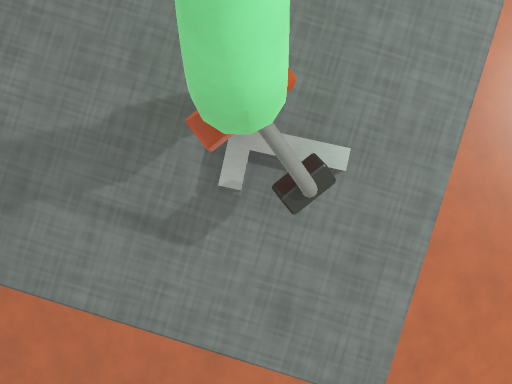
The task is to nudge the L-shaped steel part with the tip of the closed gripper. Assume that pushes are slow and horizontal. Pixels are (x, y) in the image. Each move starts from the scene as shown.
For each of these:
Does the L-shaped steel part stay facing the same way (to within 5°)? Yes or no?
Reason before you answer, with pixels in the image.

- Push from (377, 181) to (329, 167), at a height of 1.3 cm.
Center of mass: (274, 152)
The line of the push goes through the center of mass.
That leaves almost no lever to turn it.
Answer: Yes

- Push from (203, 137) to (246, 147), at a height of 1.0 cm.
Center of mass: (274, 152)
Looking along the push, its line passes 0.1 cm right of the center of mass.
That leaves almost no lever to turn it.
Answer: Yes

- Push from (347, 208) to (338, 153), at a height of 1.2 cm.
Center of mass: (274, 152)
Looking along the push, its line passes 6.2 cm right of the center of mass.
Pushing on the right turns it counterclockwise.
Answer: No

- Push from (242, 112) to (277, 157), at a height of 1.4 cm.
Center of mass: (274, 152)
Looking along the push, its line passes 0.1 cm right of the center of mass.
The fingertip meets that side 50° from head-on, so it slides along it, and the force ends up right of the center of mass.
That turns it counterclockwise.
Answer: No

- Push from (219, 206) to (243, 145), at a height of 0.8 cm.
Center of mass: (274, 152)
Looking along the push, its line passes 3.1 cm left of the center of mass.
Pushing on the left turns it clockwise.
Answer: No
